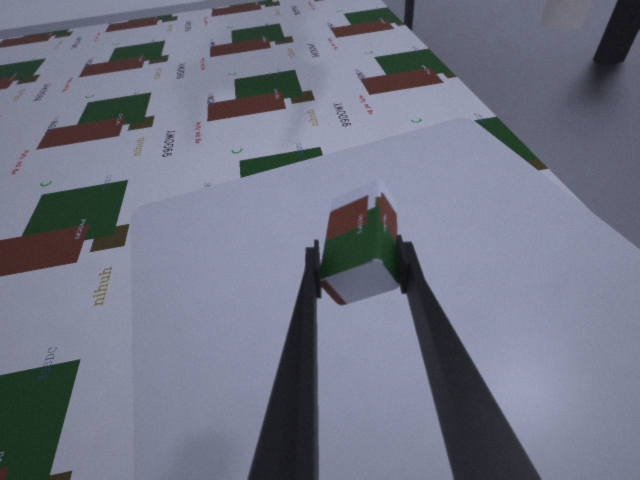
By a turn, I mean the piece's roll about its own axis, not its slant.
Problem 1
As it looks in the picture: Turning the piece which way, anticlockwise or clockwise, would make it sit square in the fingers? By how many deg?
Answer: 30 deg clockwise
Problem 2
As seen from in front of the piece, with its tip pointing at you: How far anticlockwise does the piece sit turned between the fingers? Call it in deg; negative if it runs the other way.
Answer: -30
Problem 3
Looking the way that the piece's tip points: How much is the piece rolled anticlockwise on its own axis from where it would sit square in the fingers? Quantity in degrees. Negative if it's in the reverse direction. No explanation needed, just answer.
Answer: 30
